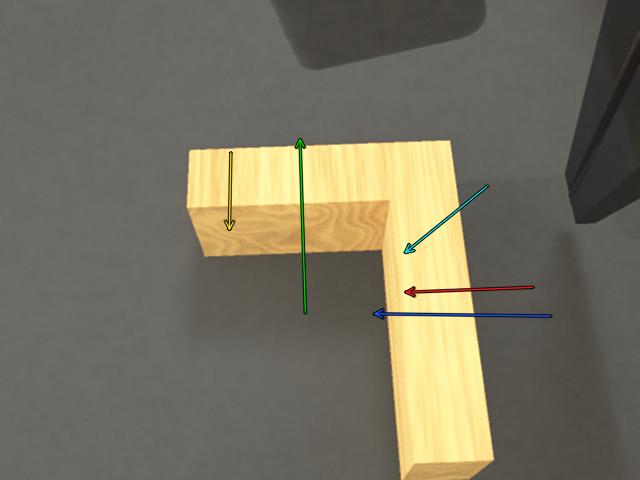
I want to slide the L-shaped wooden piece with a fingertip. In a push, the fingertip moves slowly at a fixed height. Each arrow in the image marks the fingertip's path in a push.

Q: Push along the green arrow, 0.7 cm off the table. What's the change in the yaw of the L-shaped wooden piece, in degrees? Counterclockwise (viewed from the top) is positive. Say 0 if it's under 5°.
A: -29
